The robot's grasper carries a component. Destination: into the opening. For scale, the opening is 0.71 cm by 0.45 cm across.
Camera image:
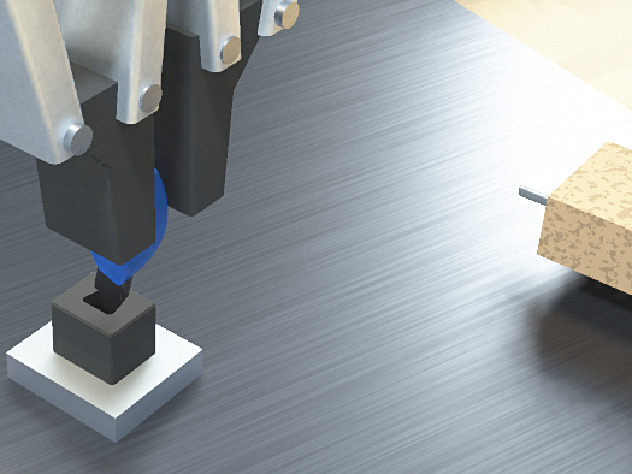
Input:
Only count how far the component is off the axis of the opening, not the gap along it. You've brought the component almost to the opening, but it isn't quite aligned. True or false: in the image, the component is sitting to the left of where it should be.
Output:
False
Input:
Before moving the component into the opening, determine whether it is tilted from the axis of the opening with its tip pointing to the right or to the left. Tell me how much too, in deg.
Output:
7° left
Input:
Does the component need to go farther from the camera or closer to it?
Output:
Farther from the camera, by 1.0 mm.
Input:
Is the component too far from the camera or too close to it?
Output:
Too close to the camera, by 1.0 mm.
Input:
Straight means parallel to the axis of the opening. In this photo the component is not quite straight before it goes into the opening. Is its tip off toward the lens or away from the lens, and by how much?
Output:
Away from the lens, 18°
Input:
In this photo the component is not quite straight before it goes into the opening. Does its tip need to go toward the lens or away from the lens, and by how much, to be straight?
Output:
Toward the lens, 18°
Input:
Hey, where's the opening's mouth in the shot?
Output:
(103, 301)
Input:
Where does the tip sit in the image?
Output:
(112, 291)
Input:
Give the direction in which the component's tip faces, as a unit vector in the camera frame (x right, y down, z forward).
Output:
[-0.14, 0.56, 0.82]
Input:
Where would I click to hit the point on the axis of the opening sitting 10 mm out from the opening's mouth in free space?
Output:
(102, 258)
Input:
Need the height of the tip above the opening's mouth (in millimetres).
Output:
3.2
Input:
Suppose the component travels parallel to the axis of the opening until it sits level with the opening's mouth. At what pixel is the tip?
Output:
(112, 305)
